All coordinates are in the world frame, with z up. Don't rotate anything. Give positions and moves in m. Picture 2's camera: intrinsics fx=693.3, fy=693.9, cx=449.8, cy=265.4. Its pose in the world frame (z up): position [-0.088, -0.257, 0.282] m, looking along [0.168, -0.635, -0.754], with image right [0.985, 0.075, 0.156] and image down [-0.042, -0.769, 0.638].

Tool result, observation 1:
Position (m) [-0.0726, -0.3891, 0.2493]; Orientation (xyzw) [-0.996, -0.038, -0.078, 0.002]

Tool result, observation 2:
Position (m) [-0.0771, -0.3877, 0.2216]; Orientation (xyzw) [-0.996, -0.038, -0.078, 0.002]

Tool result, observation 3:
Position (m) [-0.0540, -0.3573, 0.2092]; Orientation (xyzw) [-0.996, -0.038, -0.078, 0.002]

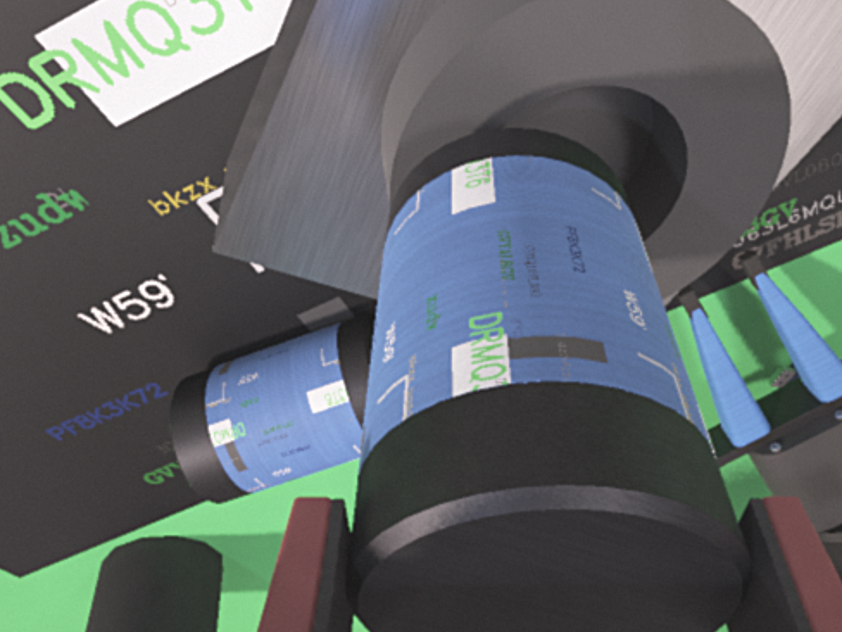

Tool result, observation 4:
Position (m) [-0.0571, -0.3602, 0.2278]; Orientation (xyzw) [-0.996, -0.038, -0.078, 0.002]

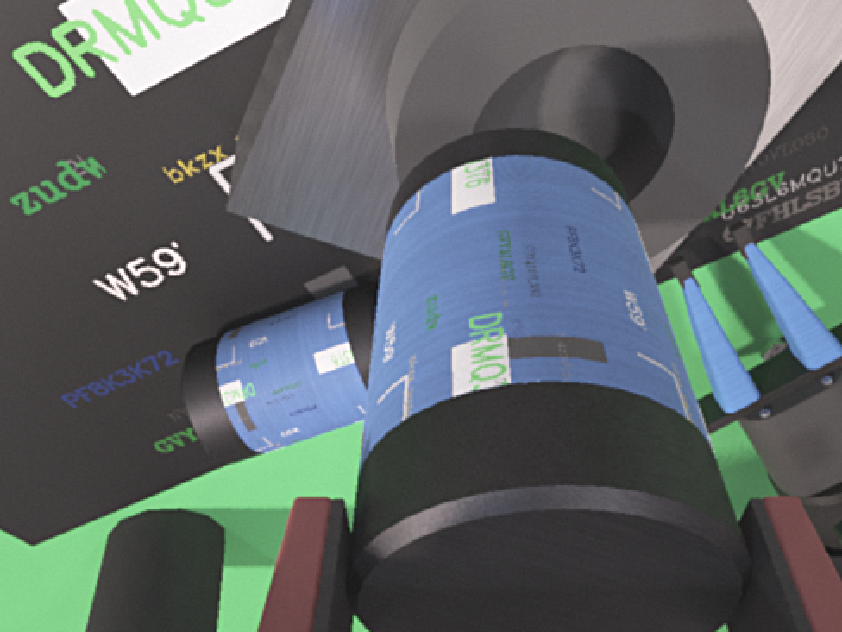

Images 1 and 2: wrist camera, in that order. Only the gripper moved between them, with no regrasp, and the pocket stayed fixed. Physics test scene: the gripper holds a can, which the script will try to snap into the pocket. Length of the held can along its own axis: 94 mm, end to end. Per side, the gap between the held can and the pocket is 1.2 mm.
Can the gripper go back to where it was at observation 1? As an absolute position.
[-0.0726, -0.3891, 0.2493]
